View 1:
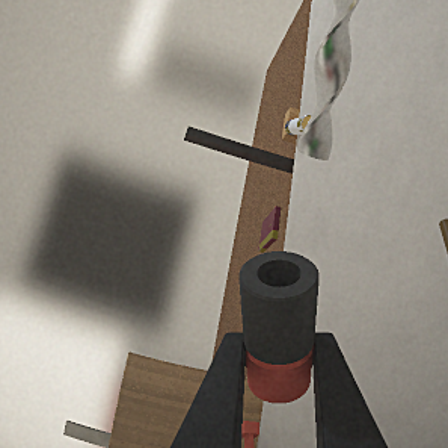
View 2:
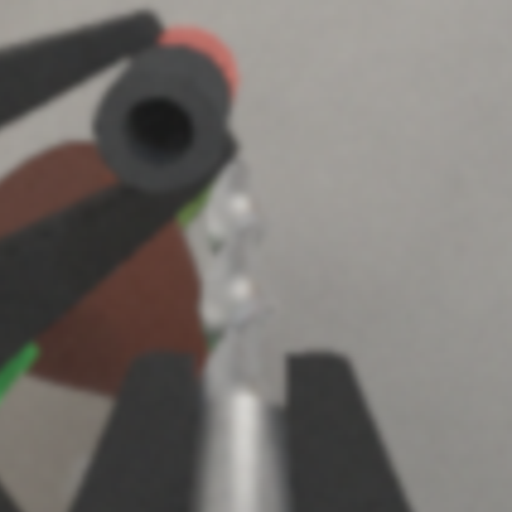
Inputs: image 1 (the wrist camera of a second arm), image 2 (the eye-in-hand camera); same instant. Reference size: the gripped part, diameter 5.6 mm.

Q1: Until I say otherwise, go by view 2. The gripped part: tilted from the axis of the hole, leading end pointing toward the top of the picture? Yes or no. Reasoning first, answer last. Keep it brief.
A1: Leading end at (241, 187)
30 mm back along its center line: (240, 377)
If it were straight, that would be at (221, 306)
The difference has a component of 72.7 px toward the bottom of the picture
At about 13.87 px/mm, that's 72.7 / 13.87 = 5.2 mm
Its back end leans asin(5.2 / 30) = 10° that way, so its leading end points toward the top of the picture
Final answer: Yes
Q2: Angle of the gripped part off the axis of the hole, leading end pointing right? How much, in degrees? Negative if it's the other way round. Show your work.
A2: Leading end at (241, 187)
30 mm back along its center line: (240, 377)
If it were straight, that would be at (221, 306)
The difference has a component of 18.7 px right
At about 15.9 px/mm, that's 18.7 / 15.9 = 1.2 mm
Its back end leans asin(1.2 / 30) = 2° that way, so its leading end points left
Final answer: -2
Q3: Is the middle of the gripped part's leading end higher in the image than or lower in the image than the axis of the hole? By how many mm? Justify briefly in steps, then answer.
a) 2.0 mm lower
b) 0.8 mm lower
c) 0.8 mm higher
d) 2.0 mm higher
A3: Leading end at (241, 187), hole at (158, 131)
Gap along the axis ≈ 18.7 mm
Pushed straight in, it lands at (248, 140)
Its miss has a component of 7.9 px toward the bottom of the picture
Scale that way ≈ 9.46 px/mm
Offset = 7.9 / 9.46 = 0.8 mm
Final answer: b
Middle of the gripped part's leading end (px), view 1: (312, 154)
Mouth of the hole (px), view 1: (279, 272)
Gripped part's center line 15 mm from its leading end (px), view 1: (332, 65)
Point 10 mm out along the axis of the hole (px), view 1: (279, 223)
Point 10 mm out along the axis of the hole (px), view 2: (146, 153)
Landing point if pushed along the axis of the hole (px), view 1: (309, 247)
